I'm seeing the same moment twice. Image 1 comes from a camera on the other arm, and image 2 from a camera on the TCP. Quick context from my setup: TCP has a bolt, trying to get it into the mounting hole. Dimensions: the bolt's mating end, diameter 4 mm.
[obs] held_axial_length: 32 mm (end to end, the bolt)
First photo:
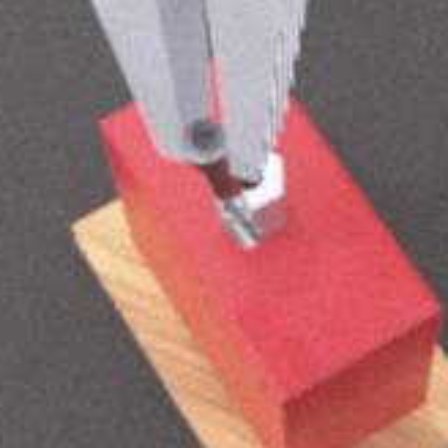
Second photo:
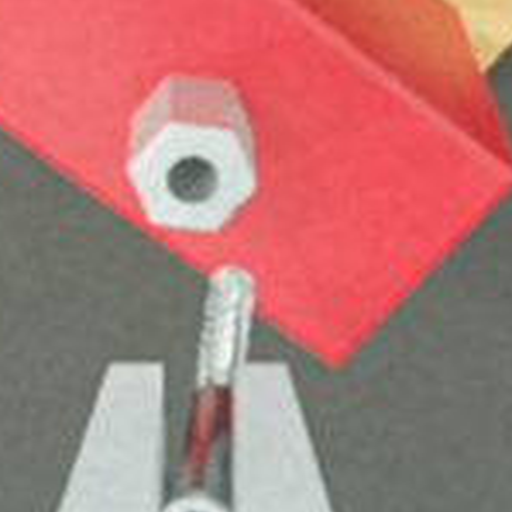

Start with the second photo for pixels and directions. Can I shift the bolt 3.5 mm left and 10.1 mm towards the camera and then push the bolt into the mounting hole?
No. Swing the bolt's tail end 7° right and 4° towards the camera, pivoting on its tip. Then make that move, and guide it straight in.
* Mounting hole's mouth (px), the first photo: (247, 175)
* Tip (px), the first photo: (248, 236)
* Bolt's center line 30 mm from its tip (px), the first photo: (207, 146)
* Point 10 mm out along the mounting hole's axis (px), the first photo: (244, 143)
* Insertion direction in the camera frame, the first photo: [0.01, 0.38, 0.92]
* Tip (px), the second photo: (232, 284)
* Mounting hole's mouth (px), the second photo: (192, 180)
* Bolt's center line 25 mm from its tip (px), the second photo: (204, 464)
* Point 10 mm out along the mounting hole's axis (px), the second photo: (192, 233)
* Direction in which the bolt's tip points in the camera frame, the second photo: [0.10, -0.42, 0.90]
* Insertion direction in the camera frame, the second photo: [-0.02, -0.35, 0.94]
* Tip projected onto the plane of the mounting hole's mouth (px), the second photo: (232, 275)
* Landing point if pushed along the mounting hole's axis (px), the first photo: (248, 241)
